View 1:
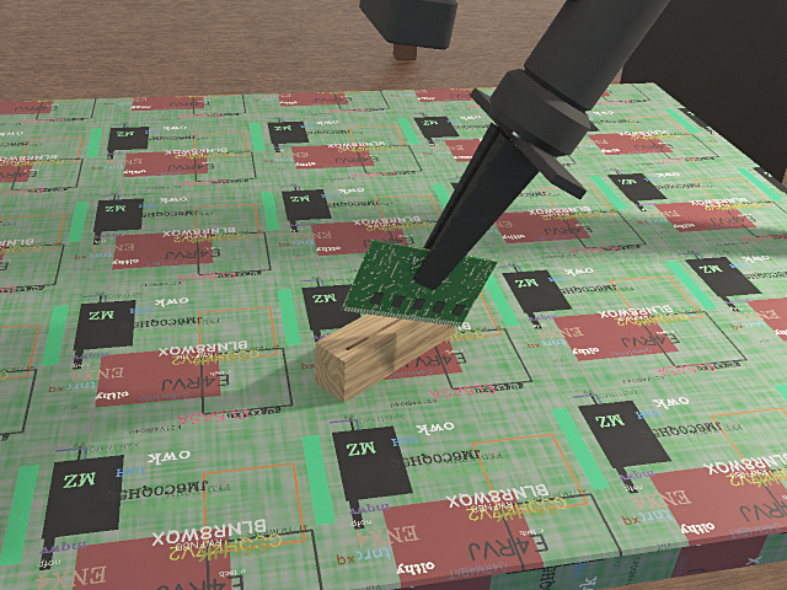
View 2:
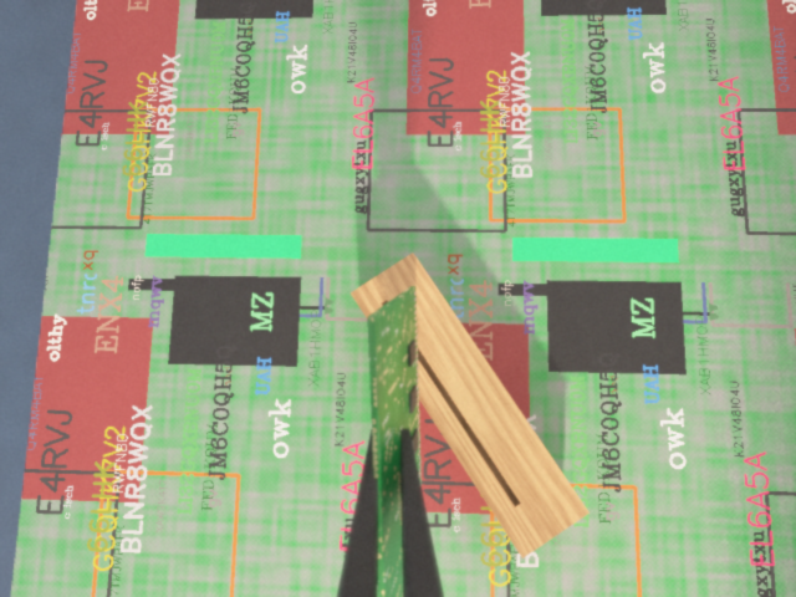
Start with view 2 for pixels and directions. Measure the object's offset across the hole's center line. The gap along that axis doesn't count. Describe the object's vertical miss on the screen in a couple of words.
Too far down

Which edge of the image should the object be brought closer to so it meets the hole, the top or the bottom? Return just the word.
top

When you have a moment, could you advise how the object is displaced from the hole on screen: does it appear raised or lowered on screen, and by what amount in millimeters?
Lowered, 2.9 mm

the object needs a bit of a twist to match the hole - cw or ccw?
ccw

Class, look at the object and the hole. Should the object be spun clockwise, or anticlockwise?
anticlockwise

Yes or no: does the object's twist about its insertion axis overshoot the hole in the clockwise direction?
Yes

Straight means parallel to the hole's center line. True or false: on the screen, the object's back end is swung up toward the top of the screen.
False

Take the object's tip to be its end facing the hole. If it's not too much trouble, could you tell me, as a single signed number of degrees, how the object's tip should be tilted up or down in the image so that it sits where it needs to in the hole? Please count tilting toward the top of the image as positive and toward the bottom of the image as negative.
-15.9°

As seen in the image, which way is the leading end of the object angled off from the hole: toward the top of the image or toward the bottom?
top

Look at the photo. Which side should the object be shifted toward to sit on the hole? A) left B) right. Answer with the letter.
B

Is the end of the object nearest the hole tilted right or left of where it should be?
right

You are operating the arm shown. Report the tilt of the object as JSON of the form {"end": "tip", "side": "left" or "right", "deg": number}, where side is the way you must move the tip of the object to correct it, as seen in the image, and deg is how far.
{"end": "tip", "side": "left", "deg": 9.4}
